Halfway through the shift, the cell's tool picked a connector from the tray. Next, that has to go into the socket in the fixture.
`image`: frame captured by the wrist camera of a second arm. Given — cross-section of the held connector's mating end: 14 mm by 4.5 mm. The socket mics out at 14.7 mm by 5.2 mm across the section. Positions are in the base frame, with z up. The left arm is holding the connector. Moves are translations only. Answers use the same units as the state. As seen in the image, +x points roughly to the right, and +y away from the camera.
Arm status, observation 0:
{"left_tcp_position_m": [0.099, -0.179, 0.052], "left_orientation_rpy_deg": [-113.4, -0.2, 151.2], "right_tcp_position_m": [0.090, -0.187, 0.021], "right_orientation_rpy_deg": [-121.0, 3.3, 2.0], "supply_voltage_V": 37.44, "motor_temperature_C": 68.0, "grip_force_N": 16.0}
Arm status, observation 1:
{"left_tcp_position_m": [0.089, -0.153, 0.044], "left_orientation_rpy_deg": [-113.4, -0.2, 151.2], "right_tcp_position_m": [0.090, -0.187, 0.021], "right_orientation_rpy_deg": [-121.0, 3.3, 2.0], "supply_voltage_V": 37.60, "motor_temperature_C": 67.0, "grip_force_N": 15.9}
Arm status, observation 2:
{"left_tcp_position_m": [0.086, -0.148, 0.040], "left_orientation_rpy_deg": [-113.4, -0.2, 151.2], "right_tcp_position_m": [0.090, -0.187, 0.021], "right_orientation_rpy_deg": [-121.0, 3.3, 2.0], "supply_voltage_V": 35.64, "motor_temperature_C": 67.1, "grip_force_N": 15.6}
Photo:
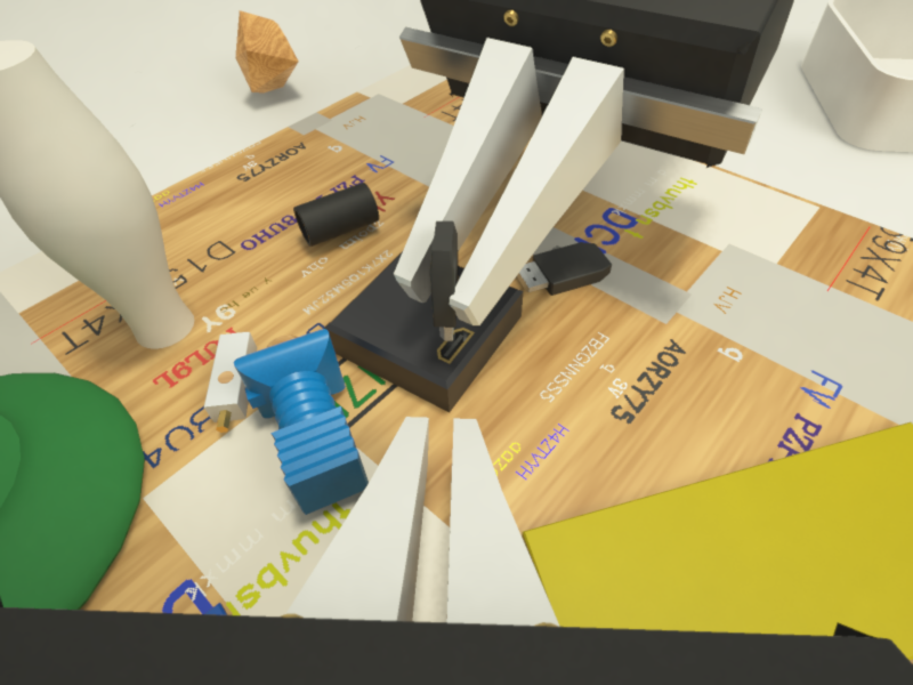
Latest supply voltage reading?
35.64 V

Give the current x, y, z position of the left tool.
[0.086, -0.148, 0.040]

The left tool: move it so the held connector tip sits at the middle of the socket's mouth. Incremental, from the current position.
[0.002, -0.001, -0.008]
